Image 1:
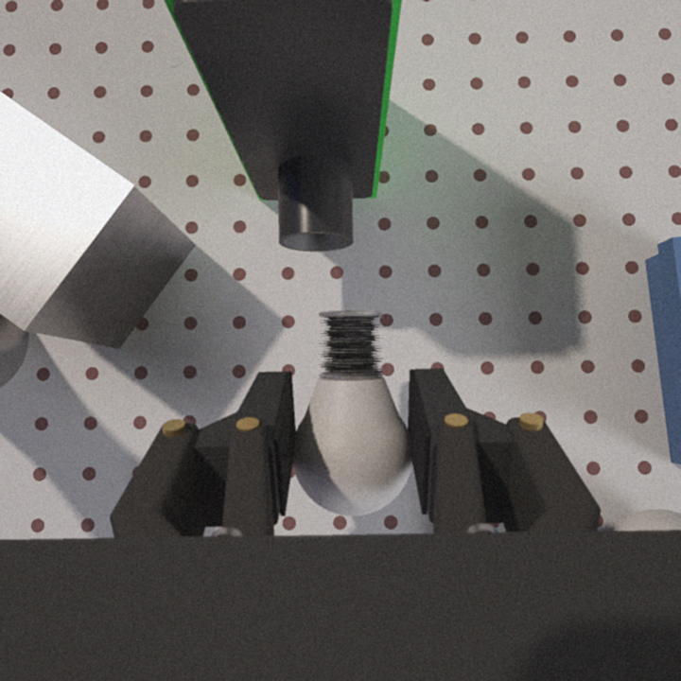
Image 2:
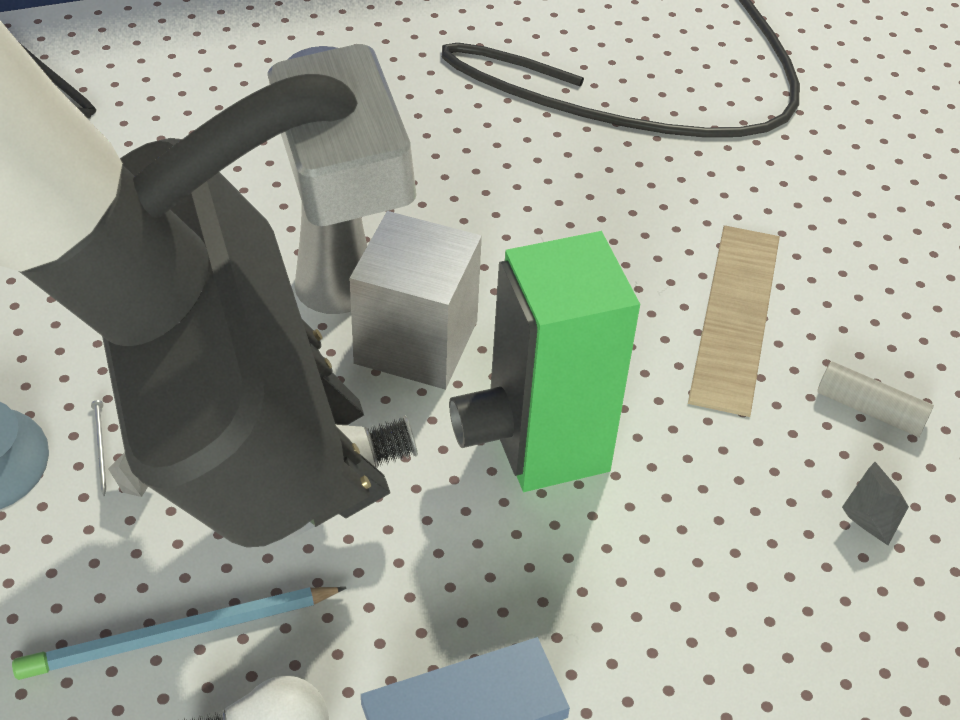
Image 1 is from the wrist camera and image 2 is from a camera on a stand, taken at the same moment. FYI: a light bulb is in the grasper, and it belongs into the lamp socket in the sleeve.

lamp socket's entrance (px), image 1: (316, 242)
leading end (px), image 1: (350, 311)
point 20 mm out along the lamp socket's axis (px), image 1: (316, 314)
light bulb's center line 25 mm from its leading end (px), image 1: (351, 409)
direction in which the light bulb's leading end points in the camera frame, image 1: [-0.01, -1.00, -0.02]
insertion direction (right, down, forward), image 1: [-0.02, -1.00, 0.09]
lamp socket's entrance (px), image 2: (456, 422)
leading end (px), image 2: (412, 435)
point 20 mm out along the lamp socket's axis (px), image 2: (408, 433)
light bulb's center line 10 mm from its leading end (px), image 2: (387, 443)
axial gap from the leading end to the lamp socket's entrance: 2.10 cm
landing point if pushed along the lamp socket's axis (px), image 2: (464, 423)
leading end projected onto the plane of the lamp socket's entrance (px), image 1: (349, 230)
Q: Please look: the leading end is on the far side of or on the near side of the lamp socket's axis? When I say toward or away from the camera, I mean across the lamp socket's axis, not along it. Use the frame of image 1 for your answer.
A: near side
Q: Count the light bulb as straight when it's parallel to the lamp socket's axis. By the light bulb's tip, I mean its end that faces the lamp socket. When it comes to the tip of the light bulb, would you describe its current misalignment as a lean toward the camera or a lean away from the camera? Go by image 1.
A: Toward
